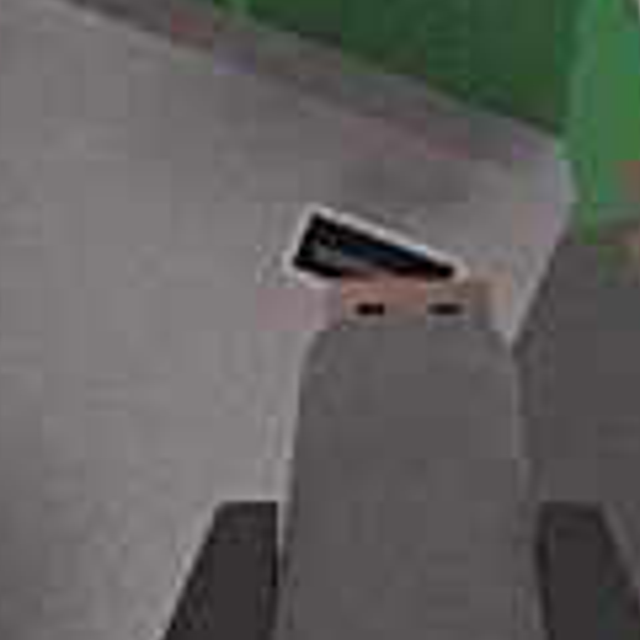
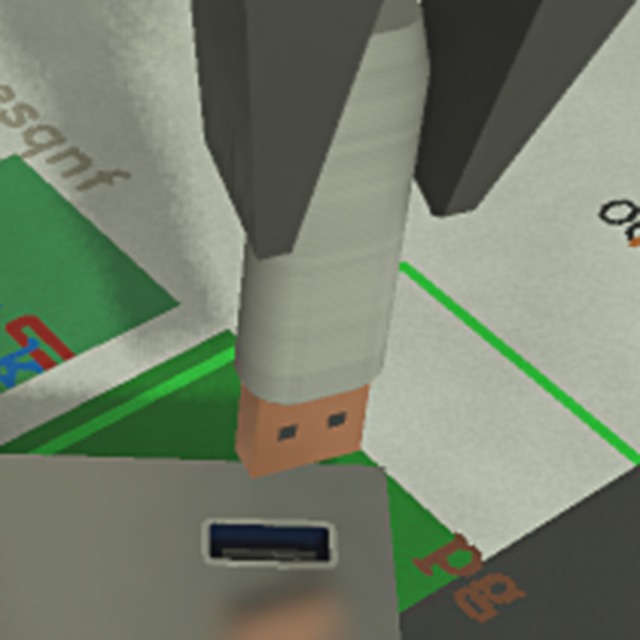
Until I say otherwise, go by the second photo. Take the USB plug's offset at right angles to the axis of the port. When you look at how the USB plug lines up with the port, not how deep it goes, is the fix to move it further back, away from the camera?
No

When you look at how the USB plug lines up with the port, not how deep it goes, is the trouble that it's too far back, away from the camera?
Yes

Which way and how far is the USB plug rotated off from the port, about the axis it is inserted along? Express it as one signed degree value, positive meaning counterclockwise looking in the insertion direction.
+22°

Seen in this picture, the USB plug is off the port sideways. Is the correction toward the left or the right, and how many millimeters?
Toward the left, 1.7 mm

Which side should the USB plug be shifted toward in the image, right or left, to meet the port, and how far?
Left, 1.7 mm

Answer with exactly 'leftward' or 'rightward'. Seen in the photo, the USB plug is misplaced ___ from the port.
rightward
